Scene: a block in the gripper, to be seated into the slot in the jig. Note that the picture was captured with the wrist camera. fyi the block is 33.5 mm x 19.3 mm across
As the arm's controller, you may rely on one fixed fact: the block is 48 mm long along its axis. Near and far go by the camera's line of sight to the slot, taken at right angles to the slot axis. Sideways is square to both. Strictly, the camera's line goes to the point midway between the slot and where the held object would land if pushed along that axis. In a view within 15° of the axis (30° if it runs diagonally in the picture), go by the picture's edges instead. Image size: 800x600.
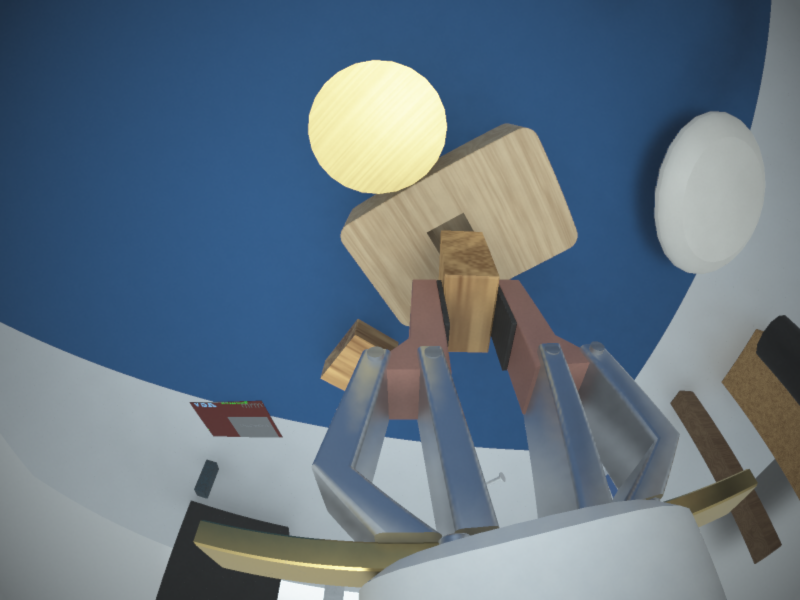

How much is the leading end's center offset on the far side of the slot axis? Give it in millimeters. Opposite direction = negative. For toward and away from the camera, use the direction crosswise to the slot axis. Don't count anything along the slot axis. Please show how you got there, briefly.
Leading end at [459, 263], slot at [461, 251]
Gap along the axis ≈ 10.0 mm
Pushed straight in, it lands at [456, 255]
Its miss has a component of 2.5 px farther from the camera
Scale that way ≈ 1.8 px/mm
Offset = 2.5 / 1.8 = 1.4 mm
=> 1.4
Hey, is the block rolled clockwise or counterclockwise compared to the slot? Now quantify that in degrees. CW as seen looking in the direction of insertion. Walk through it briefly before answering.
Across its leading end, its midline runs from [440, 262] to [477, 264]
Matched to the slot, that would run from [443, 271] to [475, 255]
So it's rolled about 31° clockwise
=> Clockwise, 31 degrees
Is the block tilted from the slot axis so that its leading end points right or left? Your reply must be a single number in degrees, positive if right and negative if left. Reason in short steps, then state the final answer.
Leading end at [459, 263]
30 mm back along its center line: [464, 293]
If it were straight, that would be at [468, 294]
The difference has a component of 3.5 px left
At about 2.43 px/mm, that's 3.5 / 2.43 = 1.4 mm
Its back end leans asin(1.4 / 30) = 3° that way, so its leading end points right
=> 3
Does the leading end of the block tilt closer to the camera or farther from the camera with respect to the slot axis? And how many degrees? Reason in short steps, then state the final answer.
Leading end at [459, 263]
30 mm back along its center line: [464, 293]
If it were straight, that would be at [468, 294]
The difference has a component of 1.7 px closer to the camera
At about 2.09 px/mm, that's 1.7 / 2.09 = 0.8 mm
Its back end leans asin(0.8 / 30) = 2° that way, so its leading end points farther from the camera
=> Farther, 2 degrees
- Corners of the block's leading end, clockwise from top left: [442, 231], [480, 232], [474, 293], [439, 292]
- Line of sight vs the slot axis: 24 degrees
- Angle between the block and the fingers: 4 degrees
